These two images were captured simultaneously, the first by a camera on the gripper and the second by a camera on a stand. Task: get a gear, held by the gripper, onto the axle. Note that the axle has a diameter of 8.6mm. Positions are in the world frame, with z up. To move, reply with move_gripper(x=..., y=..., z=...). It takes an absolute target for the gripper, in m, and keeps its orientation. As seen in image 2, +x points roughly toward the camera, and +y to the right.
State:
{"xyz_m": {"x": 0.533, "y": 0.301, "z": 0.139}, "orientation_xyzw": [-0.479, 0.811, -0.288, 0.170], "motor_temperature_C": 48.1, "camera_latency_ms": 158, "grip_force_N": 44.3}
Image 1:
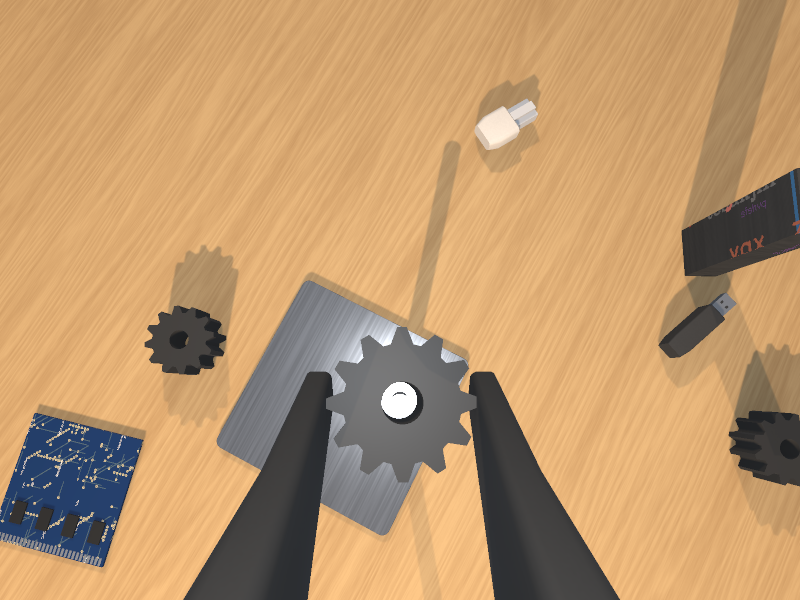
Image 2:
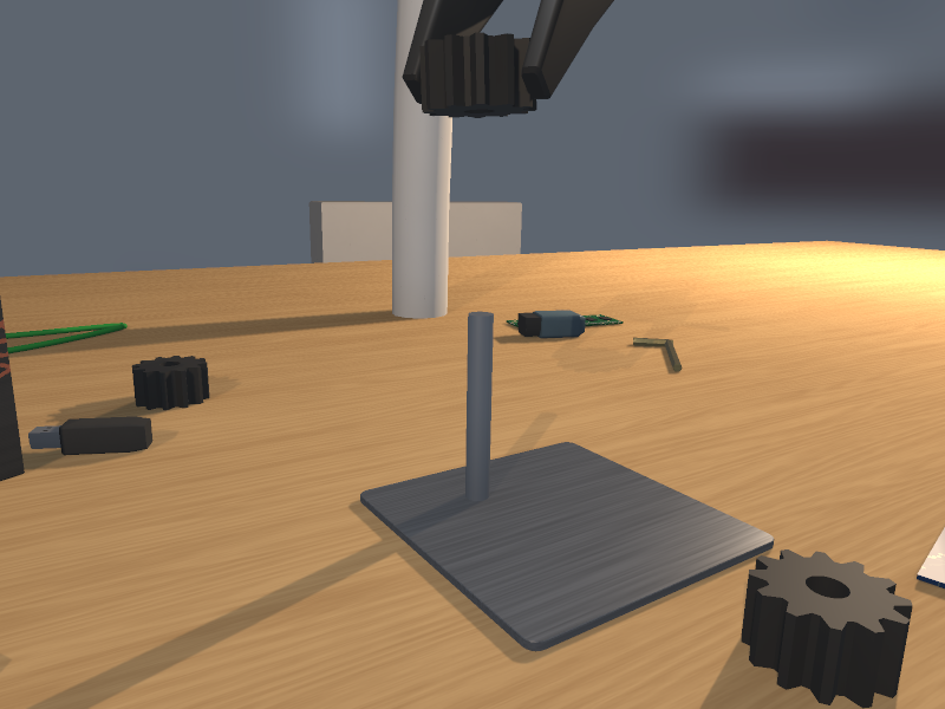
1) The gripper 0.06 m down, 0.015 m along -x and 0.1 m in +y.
move_gripper(x=0.518, y=0.401, z=0.079)
